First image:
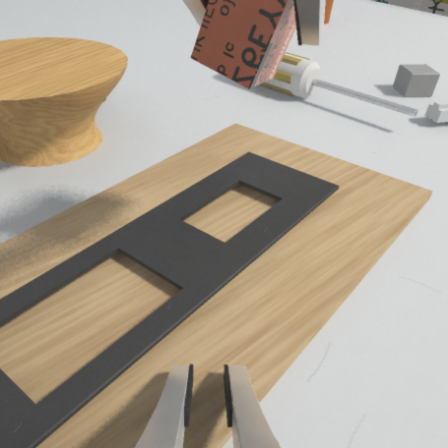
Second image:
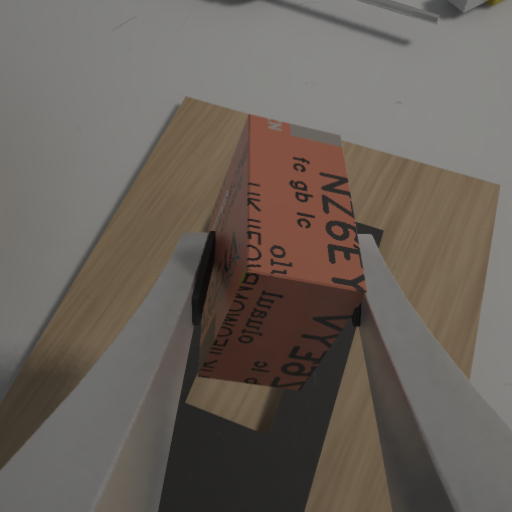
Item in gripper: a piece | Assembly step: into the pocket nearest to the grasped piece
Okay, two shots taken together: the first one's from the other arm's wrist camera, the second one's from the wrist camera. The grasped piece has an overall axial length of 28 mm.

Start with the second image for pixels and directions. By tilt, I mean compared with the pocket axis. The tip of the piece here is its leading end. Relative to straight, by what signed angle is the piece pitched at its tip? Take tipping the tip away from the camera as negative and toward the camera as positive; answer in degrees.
+11°

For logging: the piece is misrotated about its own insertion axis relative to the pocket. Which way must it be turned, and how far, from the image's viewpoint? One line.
clockwise 19 degrees

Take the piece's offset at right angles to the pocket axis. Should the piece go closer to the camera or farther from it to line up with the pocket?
Farther

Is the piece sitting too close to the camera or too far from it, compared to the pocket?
Too close

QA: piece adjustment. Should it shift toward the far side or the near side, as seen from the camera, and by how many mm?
Far side, 9.4 mm

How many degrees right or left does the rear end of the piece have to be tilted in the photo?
19° left.

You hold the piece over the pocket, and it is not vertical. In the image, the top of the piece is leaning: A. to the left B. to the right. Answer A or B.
B

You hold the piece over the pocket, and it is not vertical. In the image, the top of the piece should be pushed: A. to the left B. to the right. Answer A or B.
A
